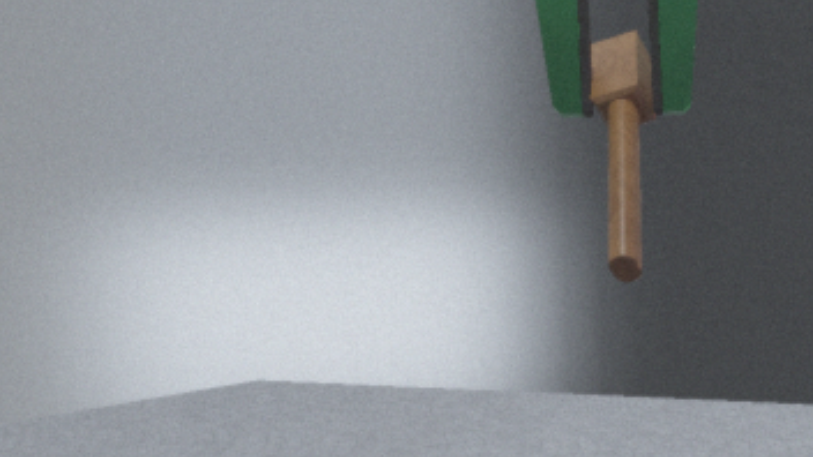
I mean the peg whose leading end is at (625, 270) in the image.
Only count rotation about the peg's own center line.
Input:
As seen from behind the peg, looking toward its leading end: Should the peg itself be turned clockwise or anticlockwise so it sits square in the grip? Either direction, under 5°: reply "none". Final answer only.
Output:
Anticlockwise
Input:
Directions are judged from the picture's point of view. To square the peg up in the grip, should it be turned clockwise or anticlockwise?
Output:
Clockwise
